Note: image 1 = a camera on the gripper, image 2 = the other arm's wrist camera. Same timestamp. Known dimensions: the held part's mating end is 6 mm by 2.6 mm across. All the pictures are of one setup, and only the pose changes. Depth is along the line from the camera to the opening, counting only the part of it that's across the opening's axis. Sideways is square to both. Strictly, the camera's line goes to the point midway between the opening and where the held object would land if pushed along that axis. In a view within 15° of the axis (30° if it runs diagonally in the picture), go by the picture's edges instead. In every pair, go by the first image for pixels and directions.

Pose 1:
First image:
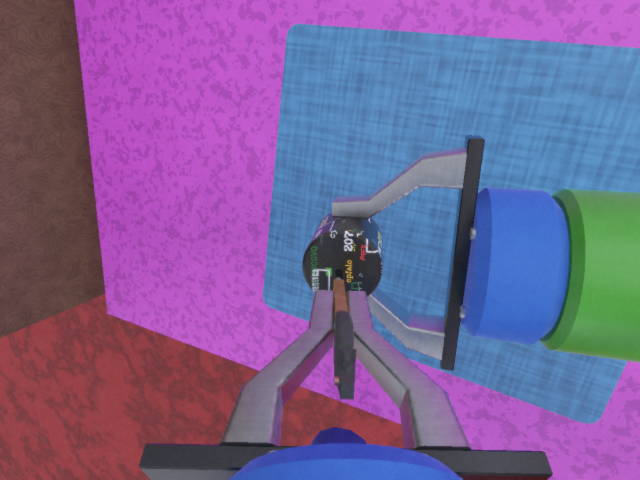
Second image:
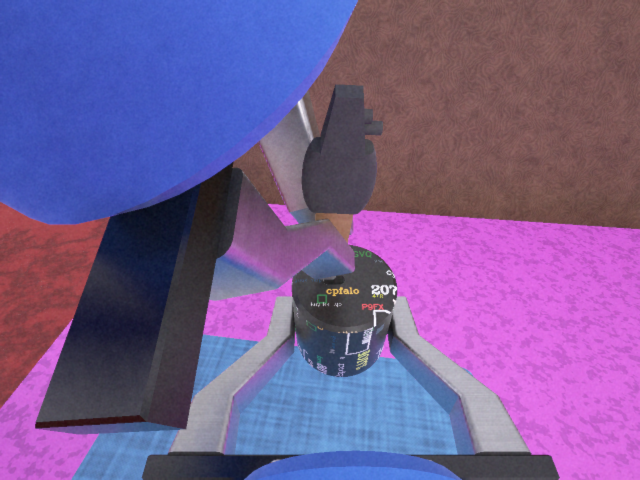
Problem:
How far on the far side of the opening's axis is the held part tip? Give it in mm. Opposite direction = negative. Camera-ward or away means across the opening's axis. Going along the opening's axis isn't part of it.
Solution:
2.5

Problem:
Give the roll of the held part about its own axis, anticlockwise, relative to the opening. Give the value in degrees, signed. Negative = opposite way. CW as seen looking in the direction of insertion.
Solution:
-1

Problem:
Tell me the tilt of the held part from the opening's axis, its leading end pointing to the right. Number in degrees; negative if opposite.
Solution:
-7
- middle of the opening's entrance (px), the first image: (338, 276)
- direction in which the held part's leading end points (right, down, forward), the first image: [0.01, -0.29, 0.96]

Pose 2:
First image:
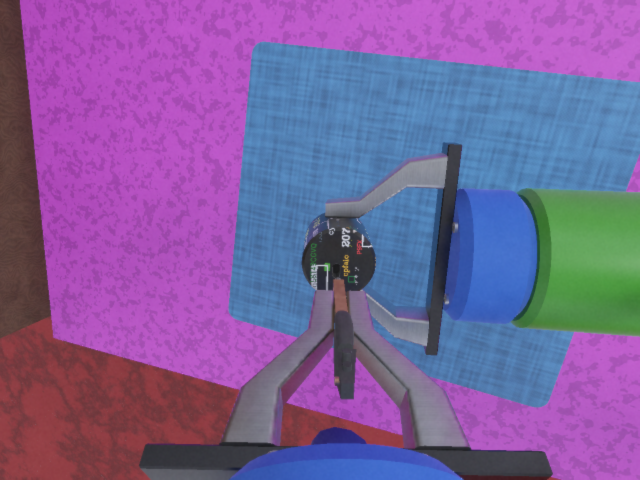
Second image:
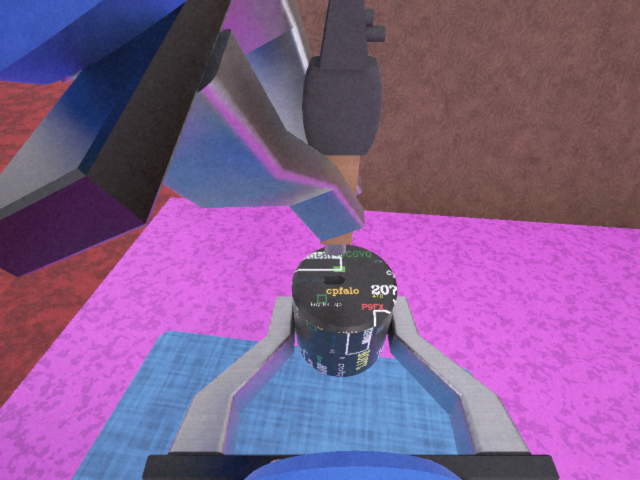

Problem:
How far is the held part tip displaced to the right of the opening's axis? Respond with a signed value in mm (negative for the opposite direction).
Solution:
0.1

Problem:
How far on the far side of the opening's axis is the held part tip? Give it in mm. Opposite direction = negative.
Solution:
0.1

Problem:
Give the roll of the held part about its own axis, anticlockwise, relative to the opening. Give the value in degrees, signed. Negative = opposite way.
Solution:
0

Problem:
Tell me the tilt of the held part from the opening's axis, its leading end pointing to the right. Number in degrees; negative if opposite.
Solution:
0
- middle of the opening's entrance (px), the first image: (336, 271)
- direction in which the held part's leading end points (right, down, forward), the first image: [0.01, -0.29, 0.96]

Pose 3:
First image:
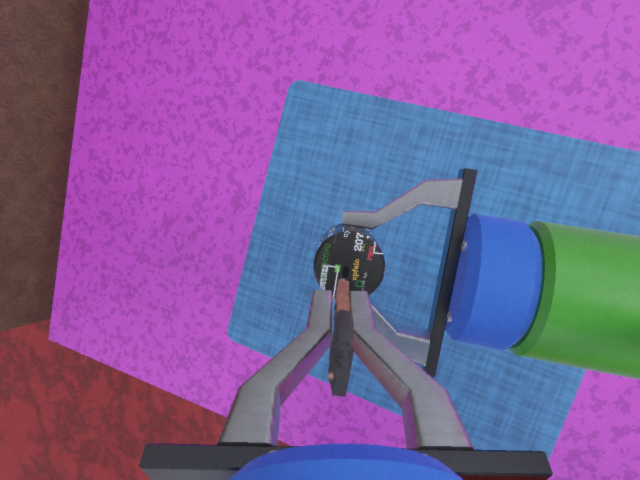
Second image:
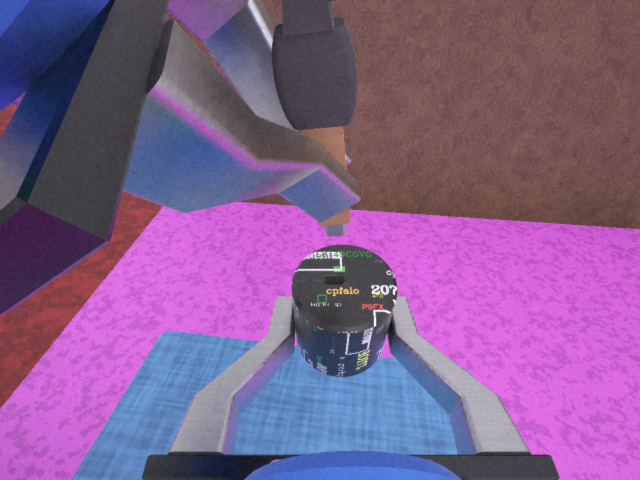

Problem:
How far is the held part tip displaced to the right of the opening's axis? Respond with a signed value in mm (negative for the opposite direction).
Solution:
-1.8

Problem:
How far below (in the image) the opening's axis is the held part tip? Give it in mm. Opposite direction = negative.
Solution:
-0.4

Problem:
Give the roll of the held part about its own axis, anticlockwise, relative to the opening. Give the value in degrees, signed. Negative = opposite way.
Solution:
-1

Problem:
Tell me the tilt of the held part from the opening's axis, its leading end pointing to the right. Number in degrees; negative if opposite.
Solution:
0
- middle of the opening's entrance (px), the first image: (345, 273)
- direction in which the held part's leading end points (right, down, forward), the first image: [0.06, -0.27, 0.96]

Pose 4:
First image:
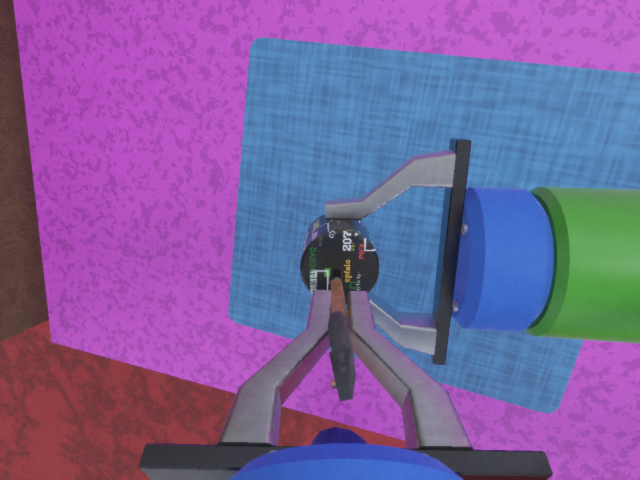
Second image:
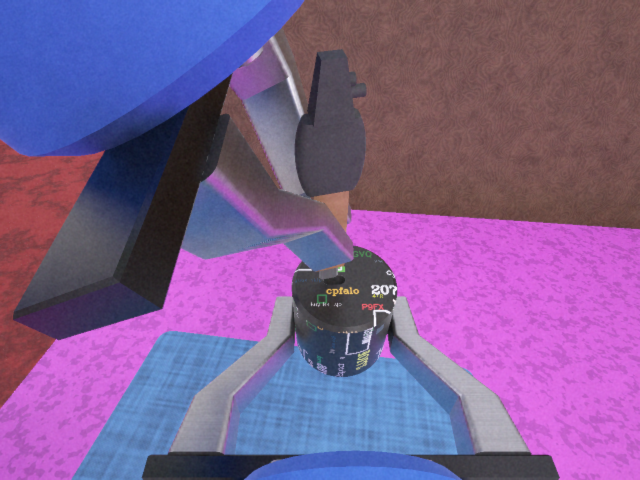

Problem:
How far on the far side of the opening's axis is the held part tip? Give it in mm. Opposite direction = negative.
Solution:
1.9

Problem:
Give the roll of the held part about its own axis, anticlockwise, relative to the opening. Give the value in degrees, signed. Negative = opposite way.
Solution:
14

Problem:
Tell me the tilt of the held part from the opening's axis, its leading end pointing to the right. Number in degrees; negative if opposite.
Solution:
0
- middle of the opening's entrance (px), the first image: (337, 276)
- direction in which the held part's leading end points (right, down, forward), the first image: [0.02, -0.30, 0.95]

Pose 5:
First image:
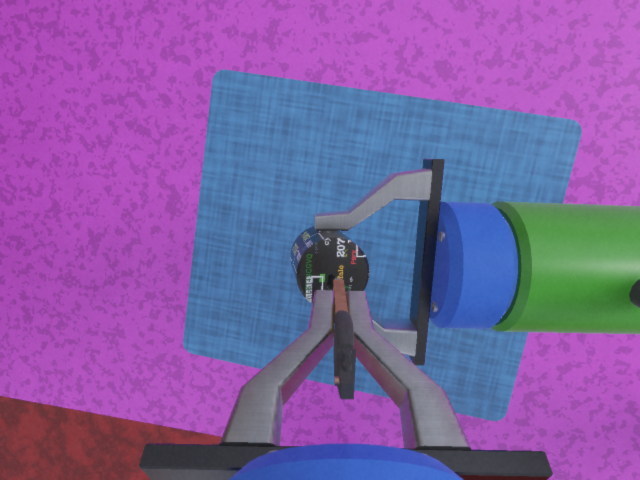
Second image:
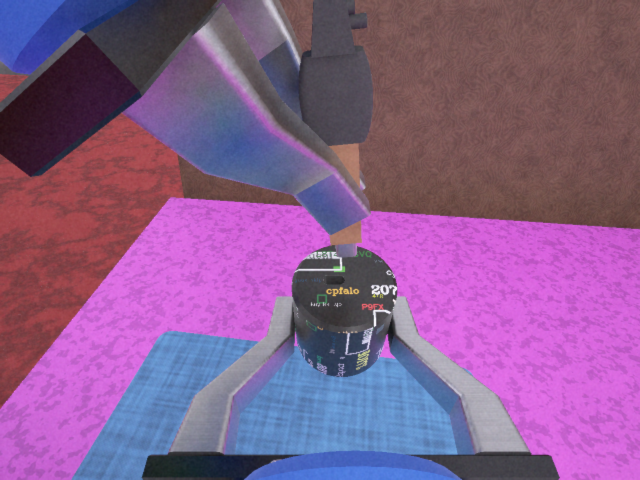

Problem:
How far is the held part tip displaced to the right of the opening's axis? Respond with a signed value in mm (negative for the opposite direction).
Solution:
1.9

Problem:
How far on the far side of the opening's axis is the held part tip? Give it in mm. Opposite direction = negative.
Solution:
-2.7

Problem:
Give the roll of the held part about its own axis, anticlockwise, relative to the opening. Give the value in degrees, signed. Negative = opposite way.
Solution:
1

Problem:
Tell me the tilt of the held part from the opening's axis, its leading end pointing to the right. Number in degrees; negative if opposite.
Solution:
10
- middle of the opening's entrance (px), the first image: (331, 281)
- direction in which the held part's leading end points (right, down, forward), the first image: [0.01, -0.29, 0.96]

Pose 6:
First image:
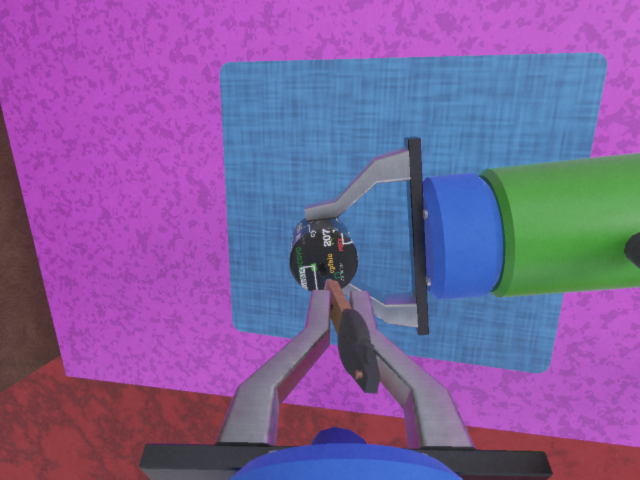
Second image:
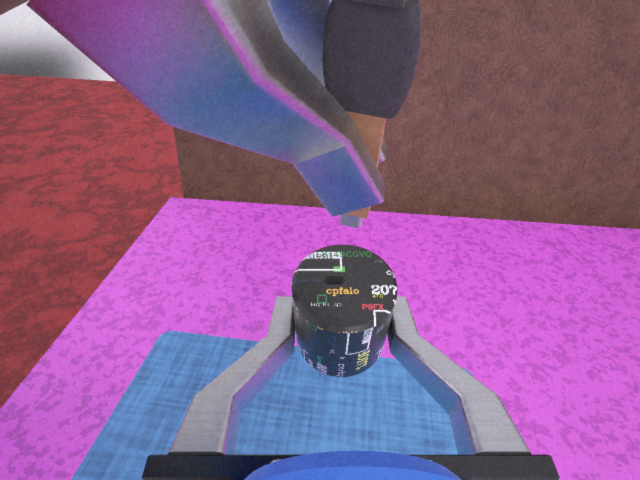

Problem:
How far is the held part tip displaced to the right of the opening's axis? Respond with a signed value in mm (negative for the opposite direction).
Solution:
1.3

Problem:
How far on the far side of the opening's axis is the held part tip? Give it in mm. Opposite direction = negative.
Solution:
-3.4

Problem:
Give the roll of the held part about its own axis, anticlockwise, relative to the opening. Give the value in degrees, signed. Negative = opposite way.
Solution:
-16

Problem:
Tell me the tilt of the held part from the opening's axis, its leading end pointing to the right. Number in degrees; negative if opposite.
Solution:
-6
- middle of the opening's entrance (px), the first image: (322, 269)
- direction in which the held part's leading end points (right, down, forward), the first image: [-0.14, -0.26, 0.95]
